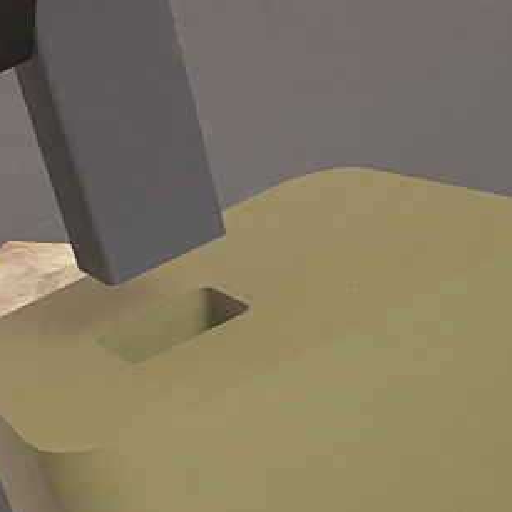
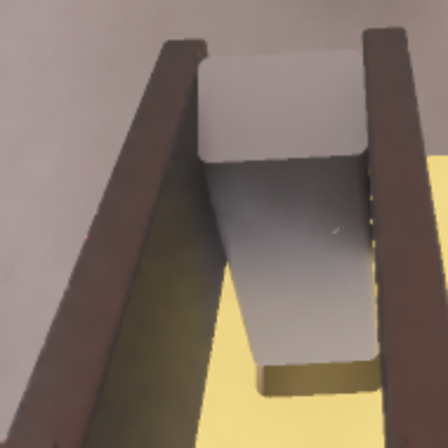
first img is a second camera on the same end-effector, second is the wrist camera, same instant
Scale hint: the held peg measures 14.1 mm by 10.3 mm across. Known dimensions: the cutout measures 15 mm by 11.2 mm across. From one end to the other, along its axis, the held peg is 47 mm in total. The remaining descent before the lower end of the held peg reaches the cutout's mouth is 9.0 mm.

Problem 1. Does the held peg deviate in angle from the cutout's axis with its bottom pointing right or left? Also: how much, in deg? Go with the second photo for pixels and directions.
0 degrees
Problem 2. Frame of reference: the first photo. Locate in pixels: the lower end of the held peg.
(150, 250)
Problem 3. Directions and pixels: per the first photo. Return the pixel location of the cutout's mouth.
(171, 323)
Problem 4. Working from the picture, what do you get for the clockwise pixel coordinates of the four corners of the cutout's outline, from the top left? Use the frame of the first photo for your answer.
(93, 338), (205, 284), (254, 307), (133, 366)
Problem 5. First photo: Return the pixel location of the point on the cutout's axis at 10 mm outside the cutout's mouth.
(147, 242)
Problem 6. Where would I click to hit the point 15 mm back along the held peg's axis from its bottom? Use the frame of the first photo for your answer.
(112, 115)
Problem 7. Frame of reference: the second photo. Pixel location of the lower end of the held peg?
(314, 320)
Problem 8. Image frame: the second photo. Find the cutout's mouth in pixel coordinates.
(318, 350)
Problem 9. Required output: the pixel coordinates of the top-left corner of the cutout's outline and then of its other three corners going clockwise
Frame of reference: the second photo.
(254, 310), (379, 303), (384, 391), (256, 398)
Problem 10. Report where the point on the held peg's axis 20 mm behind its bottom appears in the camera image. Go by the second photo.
(302, 243)
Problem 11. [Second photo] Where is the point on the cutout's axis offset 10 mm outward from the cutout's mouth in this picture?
(313, 317)
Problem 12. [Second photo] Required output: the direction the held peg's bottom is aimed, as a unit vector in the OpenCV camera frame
[0.03, 0.44, 0.90]
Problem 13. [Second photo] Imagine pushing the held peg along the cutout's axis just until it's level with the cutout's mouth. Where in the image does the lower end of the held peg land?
(318, 349)
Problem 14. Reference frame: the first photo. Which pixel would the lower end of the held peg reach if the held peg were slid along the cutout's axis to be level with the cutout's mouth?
(171, 323)
